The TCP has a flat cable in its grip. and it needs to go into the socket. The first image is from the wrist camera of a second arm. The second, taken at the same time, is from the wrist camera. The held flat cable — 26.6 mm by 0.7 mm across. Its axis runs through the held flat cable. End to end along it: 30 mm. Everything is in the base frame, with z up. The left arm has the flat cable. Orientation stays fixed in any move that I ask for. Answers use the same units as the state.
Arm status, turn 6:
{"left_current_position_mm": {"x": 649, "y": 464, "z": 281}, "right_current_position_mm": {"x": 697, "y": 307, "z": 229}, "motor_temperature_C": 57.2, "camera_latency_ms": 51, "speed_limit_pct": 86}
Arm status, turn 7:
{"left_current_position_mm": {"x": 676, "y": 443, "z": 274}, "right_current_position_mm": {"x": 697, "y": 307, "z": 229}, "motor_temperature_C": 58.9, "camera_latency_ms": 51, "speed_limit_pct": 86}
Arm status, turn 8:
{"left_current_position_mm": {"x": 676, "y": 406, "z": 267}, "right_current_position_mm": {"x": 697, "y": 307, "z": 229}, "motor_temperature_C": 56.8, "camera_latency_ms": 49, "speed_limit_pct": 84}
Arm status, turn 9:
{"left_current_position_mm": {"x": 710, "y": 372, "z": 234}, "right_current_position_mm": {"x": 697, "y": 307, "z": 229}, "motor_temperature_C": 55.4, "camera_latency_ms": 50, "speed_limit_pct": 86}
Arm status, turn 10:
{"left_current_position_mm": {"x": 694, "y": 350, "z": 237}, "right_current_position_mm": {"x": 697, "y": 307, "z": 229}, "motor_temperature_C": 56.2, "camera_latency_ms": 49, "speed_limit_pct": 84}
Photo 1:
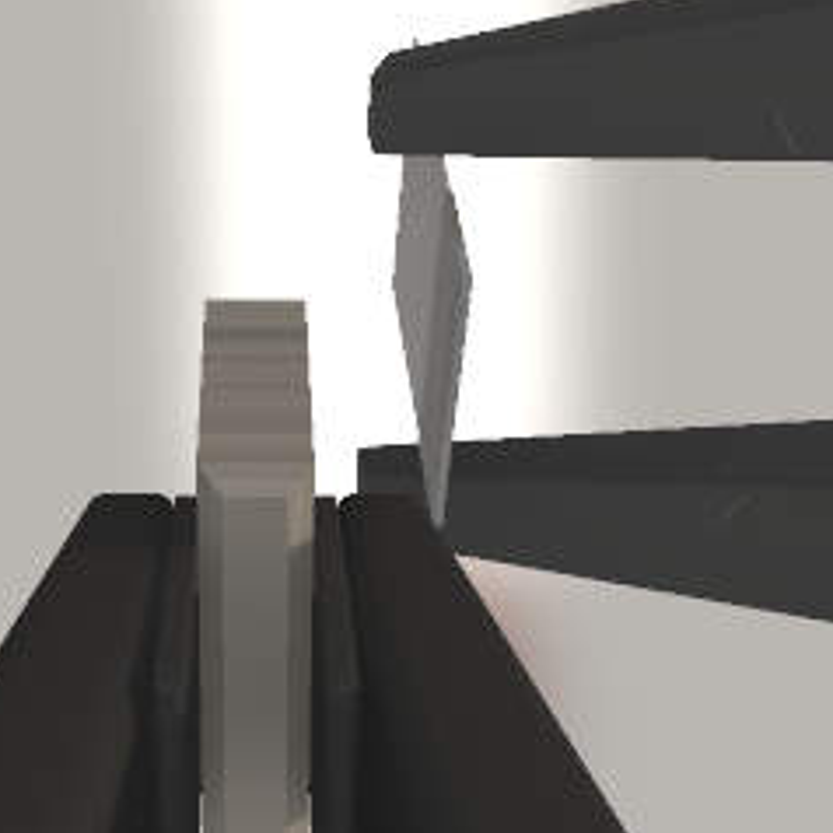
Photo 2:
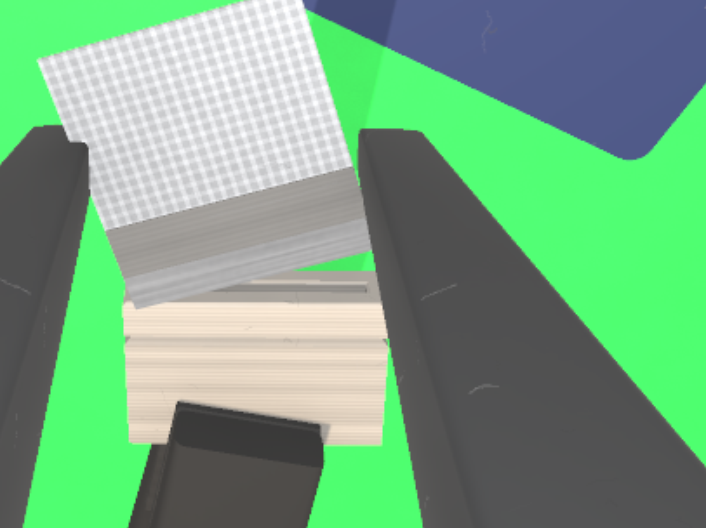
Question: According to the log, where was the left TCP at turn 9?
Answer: {"x": 710, "y": 372, "z": 234}
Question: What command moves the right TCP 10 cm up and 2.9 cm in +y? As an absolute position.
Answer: {"x": 697, "y": 336, "z": 329}
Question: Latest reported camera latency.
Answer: 49 ms
